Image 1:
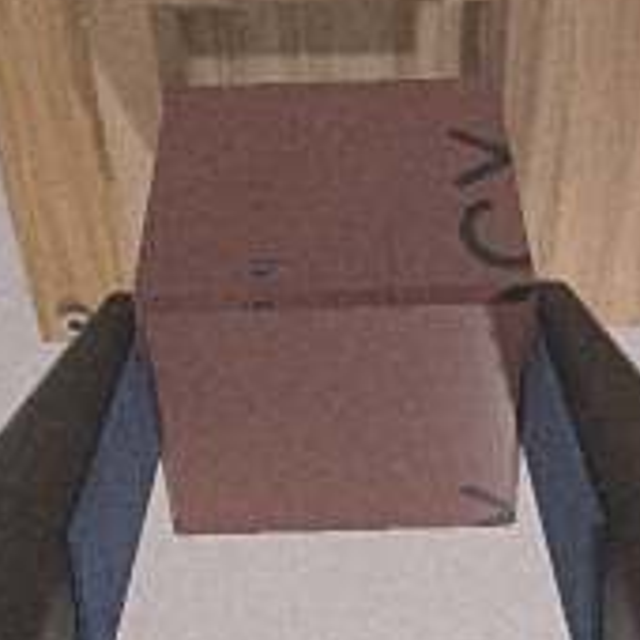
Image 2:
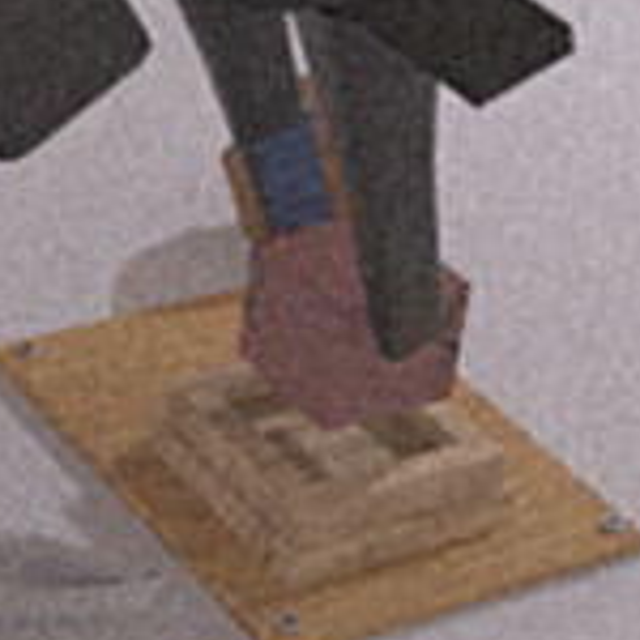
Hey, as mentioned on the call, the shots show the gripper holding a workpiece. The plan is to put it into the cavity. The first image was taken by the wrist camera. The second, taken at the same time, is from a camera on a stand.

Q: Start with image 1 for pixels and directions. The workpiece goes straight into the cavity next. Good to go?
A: Yes. It's lined up and straight, so push it straight in.

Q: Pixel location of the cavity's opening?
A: [334, 137]

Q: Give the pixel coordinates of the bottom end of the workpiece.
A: [335, 195]

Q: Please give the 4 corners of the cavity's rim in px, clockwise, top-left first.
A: [173, 21], [487, 12], [476, 239], [201, 246]

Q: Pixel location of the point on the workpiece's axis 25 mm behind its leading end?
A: [339, 426]

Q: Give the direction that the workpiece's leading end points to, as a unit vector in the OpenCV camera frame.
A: [-0.01, -0.56, 0.83]

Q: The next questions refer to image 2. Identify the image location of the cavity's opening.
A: [336, 416]

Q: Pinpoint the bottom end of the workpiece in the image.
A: [343, 379]

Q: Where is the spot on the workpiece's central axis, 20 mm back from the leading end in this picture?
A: [357, 284]

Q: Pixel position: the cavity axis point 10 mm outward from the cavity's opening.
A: [343, 370]

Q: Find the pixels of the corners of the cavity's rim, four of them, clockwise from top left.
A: [228, 392], [356, 360], [446, 439], [315, 476]

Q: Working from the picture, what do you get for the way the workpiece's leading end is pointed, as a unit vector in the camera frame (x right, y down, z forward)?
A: [-0.10, 0.86, 0.50]

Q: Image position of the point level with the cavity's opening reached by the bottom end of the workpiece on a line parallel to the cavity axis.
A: [337, 415]

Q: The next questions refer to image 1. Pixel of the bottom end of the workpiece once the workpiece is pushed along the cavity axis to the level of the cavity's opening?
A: [335, 139]
